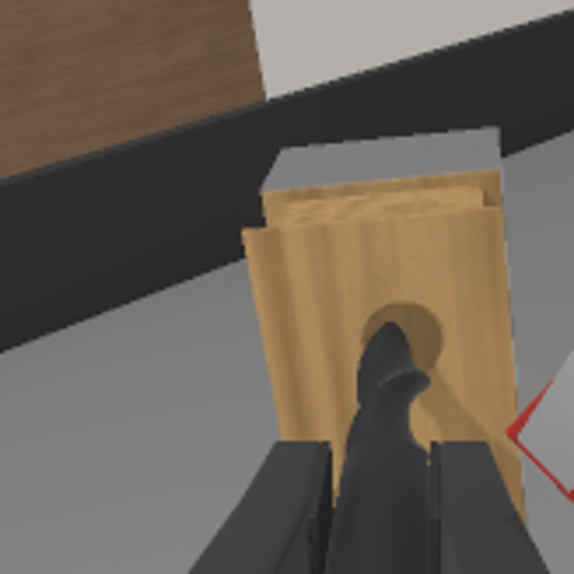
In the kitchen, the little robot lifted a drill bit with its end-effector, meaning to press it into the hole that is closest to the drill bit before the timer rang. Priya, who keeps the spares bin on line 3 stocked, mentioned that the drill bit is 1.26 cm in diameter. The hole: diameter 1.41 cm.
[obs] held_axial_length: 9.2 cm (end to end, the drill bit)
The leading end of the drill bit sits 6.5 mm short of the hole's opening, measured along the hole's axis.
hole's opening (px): (404, 343)
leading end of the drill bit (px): (395, 354)
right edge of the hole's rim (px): (442, 348)
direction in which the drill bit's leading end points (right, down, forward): [0.00, -0.47, 0.88]
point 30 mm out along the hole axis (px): (395, 417)
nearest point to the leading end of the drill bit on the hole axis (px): (402, 357)
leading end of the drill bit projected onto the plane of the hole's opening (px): (397, 340)
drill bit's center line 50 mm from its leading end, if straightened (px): (377, 497)

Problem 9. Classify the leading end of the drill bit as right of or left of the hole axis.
left

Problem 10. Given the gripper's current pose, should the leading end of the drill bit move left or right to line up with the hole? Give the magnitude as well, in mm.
right, 1 mm

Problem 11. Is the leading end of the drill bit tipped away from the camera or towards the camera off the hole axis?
away
